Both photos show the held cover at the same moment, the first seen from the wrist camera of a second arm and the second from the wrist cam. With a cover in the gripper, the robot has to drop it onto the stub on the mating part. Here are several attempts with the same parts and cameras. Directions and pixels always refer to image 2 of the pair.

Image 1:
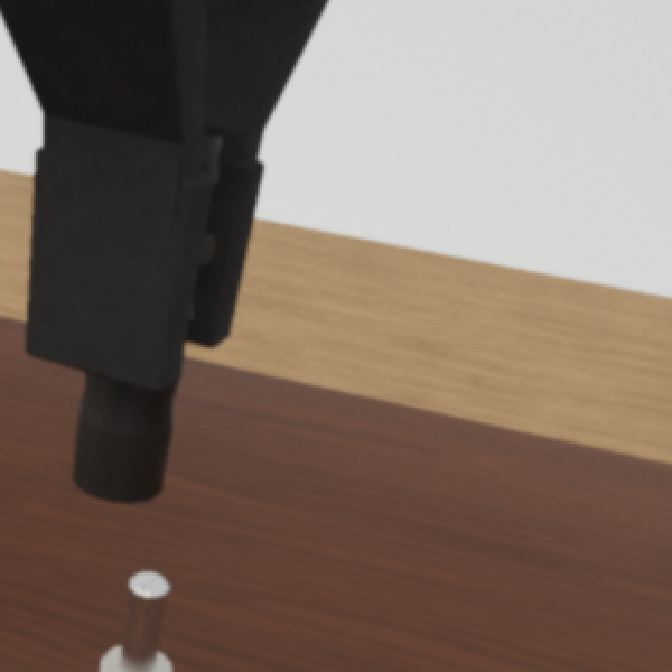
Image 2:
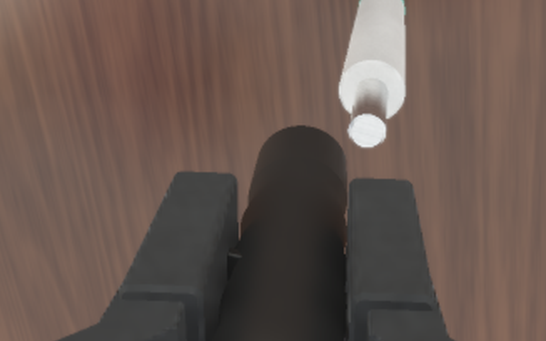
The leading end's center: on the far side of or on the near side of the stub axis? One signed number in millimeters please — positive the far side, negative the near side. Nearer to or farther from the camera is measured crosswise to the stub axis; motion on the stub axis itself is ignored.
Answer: -3.4
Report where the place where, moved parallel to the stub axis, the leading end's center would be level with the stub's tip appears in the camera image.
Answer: [319, 107]
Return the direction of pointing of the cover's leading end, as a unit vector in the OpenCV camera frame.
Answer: [0.02, -0.34, 0.94]

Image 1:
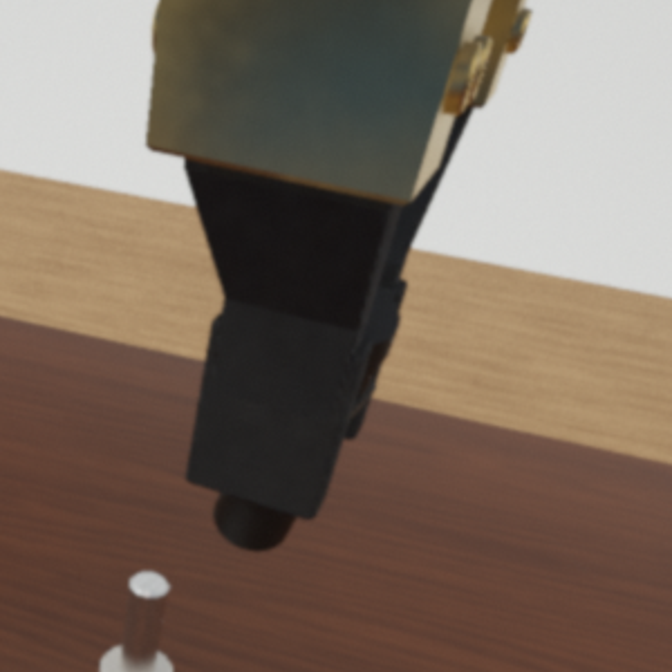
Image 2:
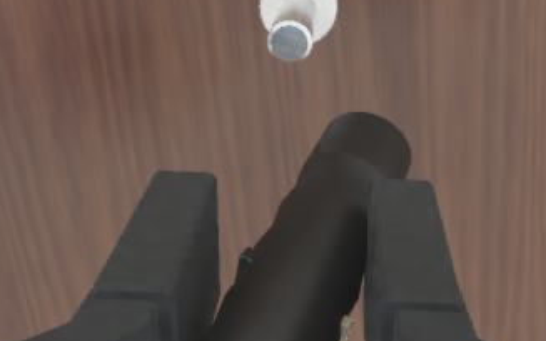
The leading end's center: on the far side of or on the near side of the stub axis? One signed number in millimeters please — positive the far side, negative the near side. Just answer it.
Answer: 13.4
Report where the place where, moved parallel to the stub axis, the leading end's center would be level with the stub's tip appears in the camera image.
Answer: [364, 120]
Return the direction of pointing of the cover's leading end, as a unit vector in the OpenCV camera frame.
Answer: [0.33, -0.49, 0.81]

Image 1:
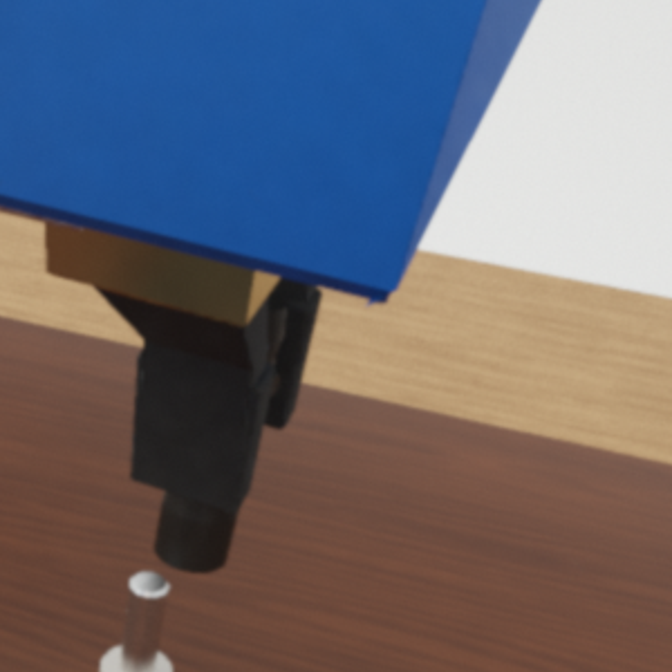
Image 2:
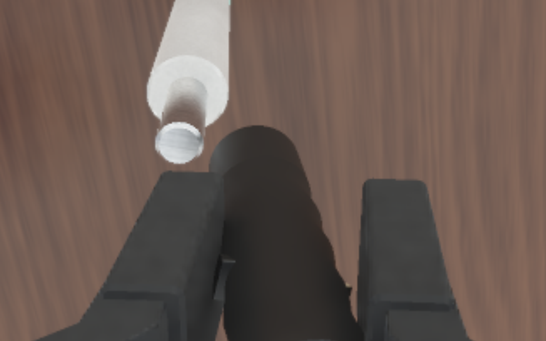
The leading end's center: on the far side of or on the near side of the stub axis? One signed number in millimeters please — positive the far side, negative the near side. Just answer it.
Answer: 3.0
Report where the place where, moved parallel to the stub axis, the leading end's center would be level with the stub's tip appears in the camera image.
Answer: [254, 163]
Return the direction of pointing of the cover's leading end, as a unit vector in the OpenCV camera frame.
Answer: [-0.21, -0.34, 0.92]

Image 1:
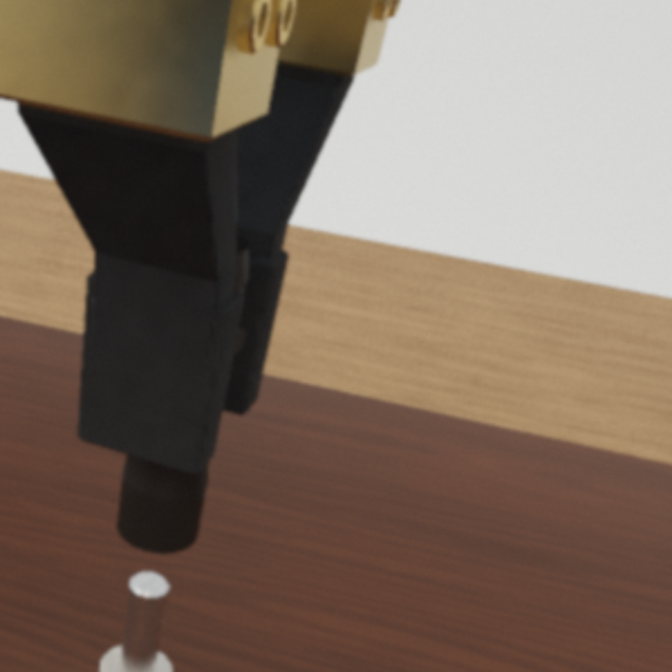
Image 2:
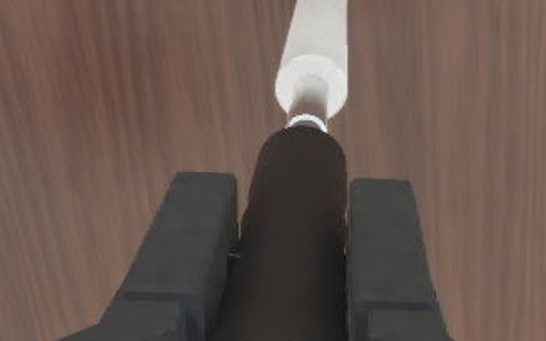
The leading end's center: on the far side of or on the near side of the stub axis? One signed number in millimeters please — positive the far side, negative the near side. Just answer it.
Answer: 0.0
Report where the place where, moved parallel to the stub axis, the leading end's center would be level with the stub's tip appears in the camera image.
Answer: [305, 135]
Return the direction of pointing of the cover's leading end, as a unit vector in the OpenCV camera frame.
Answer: [0.02, -0.34, 0.94]

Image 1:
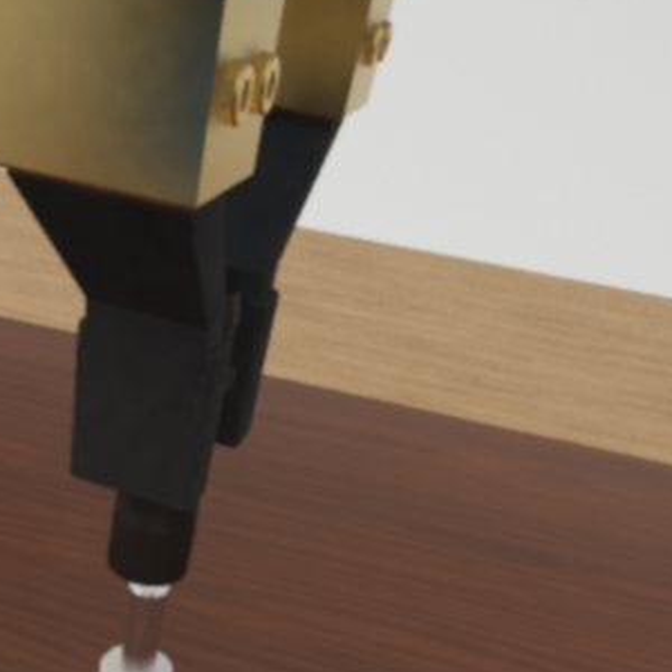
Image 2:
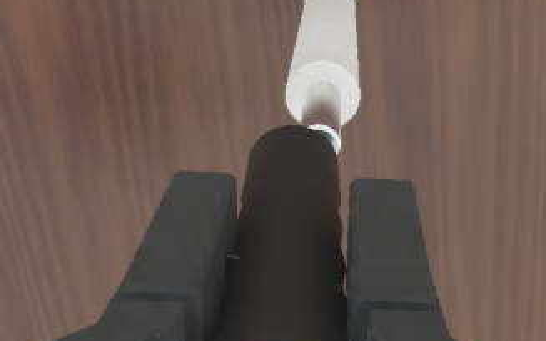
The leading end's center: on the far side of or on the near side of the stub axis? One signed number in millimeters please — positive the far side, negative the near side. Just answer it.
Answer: 0.6
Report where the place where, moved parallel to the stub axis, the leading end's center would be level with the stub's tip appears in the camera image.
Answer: [296, 146]
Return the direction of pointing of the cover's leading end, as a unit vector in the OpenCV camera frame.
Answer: [-0.02, -0.35, 0.94]

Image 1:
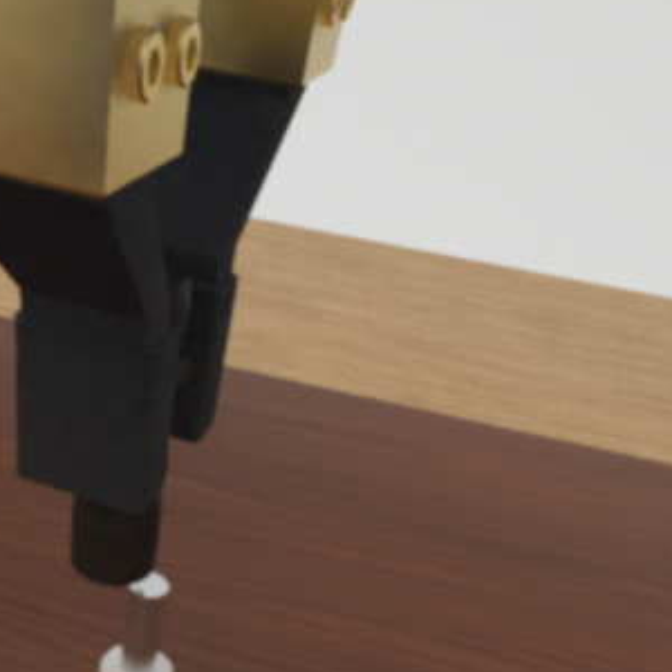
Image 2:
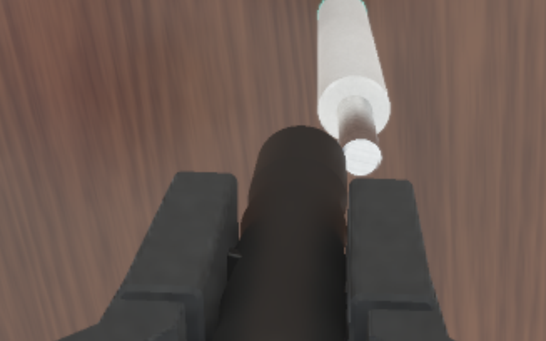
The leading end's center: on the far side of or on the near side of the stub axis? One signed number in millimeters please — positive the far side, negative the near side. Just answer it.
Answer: -4.7
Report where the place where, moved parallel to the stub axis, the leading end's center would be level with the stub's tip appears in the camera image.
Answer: [303, 138]
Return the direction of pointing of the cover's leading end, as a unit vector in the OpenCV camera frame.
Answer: [0.02, -0.34, 0.94]
